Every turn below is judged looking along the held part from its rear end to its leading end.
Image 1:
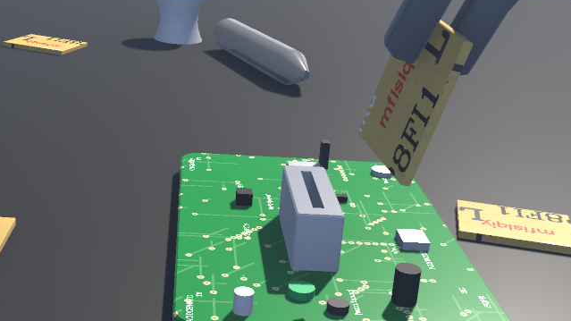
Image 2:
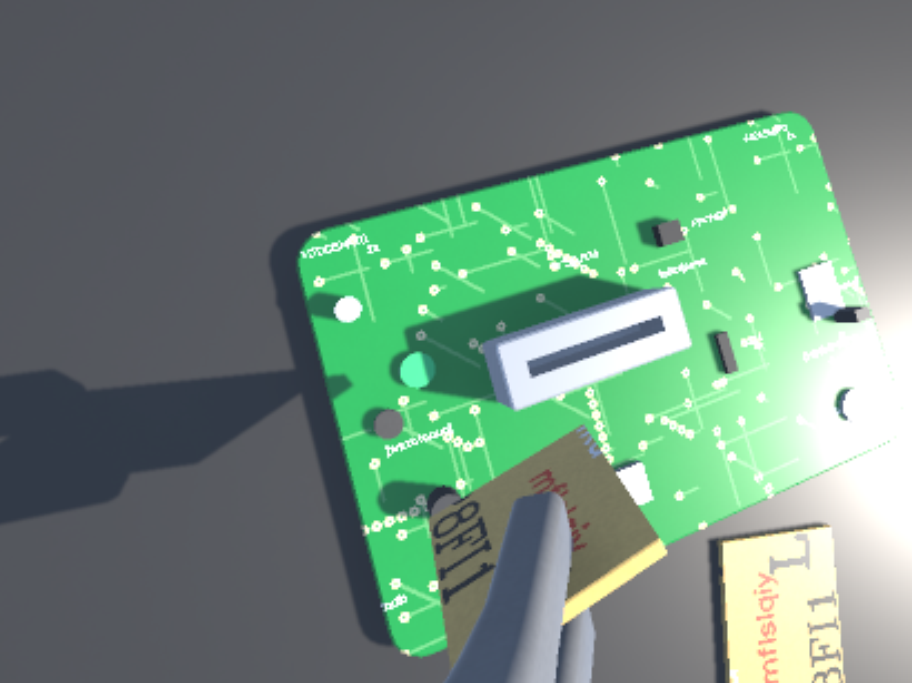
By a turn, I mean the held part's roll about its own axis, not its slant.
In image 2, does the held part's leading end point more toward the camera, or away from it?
away
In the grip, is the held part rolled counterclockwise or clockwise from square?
counterclockwise
